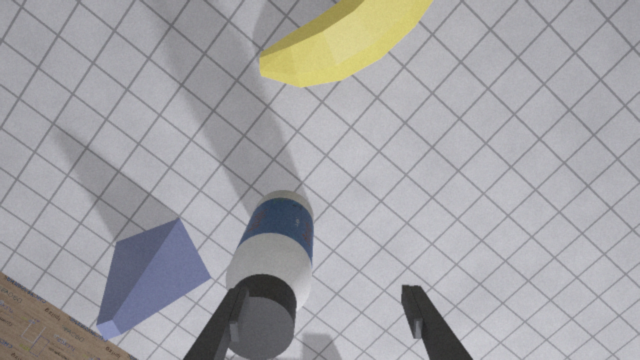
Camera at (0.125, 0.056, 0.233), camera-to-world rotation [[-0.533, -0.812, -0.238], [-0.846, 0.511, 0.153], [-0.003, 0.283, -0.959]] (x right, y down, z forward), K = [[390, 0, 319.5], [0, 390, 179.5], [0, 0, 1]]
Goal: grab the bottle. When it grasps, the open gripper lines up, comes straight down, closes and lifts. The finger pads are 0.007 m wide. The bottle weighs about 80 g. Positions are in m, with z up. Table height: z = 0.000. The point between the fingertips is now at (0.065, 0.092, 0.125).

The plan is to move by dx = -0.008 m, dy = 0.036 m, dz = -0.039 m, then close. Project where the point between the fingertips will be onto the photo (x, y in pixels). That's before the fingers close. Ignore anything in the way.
(263, 296)

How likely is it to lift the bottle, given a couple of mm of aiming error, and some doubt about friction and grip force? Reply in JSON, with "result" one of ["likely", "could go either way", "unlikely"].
{"result": "likely"}

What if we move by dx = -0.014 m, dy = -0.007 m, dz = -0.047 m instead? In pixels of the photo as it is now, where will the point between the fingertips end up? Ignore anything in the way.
(353, 249)

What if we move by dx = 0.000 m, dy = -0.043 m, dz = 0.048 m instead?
(526, 333)
